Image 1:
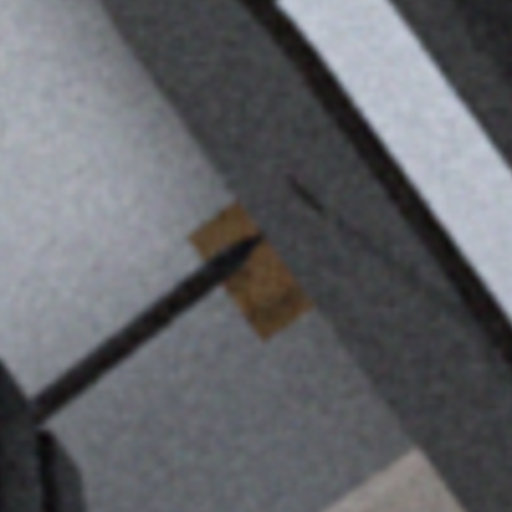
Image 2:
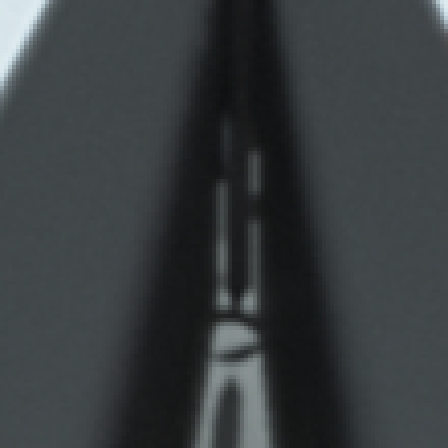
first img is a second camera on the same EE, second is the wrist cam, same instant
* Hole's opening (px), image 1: [306, 199]
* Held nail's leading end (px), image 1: [264, 232]
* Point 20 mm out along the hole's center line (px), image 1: [71, 384]
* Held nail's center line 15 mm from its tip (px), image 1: [86, 372]
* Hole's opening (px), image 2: [230, 334]
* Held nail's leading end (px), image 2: [236, 309]
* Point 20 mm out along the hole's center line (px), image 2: [234, 156]
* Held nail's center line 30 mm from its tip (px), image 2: [242, 17]
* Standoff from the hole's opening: 4 mm
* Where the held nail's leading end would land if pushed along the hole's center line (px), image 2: [236, 340]
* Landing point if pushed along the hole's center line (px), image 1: [308, 198]
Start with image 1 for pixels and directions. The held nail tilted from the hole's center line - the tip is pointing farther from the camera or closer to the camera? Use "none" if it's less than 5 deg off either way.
none
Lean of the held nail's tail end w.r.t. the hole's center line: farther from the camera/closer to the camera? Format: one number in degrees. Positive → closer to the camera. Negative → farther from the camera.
0
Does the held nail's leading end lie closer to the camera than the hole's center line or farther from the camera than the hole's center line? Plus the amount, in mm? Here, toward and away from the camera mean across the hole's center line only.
Closer, 1 mm
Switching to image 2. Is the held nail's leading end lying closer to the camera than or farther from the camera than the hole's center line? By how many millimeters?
0 mm
